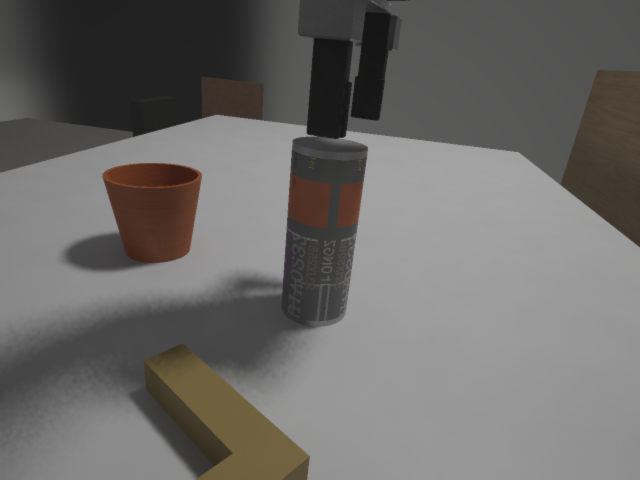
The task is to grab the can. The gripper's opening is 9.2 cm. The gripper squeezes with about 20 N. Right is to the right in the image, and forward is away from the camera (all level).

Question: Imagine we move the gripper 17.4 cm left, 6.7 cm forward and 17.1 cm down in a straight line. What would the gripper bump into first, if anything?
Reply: The cup
